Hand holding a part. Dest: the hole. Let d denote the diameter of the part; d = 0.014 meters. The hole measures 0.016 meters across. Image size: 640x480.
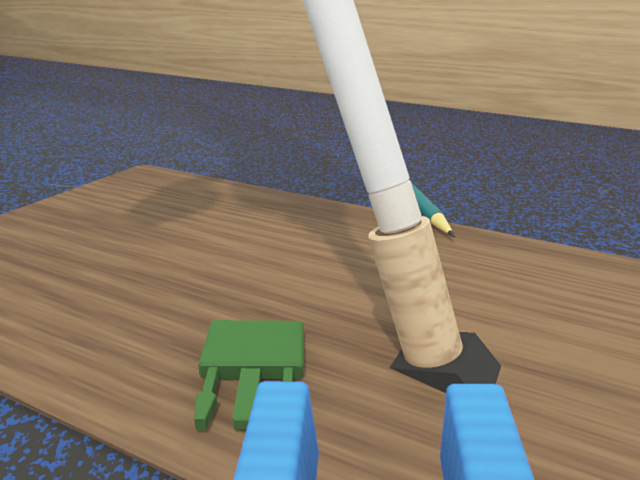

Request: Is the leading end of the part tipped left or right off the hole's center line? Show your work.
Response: Leading end at (401, 226)
50 mm back along its center line: (352, 75)
If it were straight, that would be at (358, 71)
The difference has a component of 6.7 px left
At about 3.36 px/mm, that's 6.7 / 3.36 = 2.0 mm
Its tail end leans asin(2.0 / 50) = 2° that way, so its leading end points right
Answer: Right

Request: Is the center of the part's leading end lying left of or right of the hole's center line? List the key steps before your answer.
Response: Leading end at (401, 226), hole at (397, 227)
Gap along the axis ≈ 0.5 mm
Pushed straight in, it lands at (402, 228)
Its miss has a component of 3.8 px right
Scale that way ≈ 3.06 px/mm
Offset = 3.8 / 3.06 = 1.2 mm
Answer: Right

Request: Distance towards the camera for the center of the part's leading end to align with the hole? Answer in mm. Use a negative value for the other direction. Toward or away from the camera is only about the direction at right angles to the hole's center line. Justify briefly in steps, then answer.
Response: Leading end at (401, 226), hole at (397, 227)
Gap along the axis ≈ 0.5 mm
Pushed straight in, it lands at (402, 228)
Its miss has a component of 2.4 px closer to the camera
Scale that way ≈ 0.8 px/mm
Offset = 2.4 / 0.8 = 3.0 mm
Answer: -3.0

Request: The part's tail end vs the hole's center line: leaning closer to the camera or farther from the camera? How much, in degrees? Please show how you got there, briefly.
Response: If it were straight, the part would be seen about 75° from end-on
It's seen about 78° from end-on
Its tail end leans 78 - 75 = 3° farther from the camera, so its leading end points closer to the camera
Answer: Farther, 3°
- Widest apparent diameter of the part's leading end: 37 px
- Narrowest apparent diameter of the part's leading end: 8 px
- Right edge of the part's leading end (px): (419, 221)
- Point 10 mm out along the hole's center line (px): (389, 198)
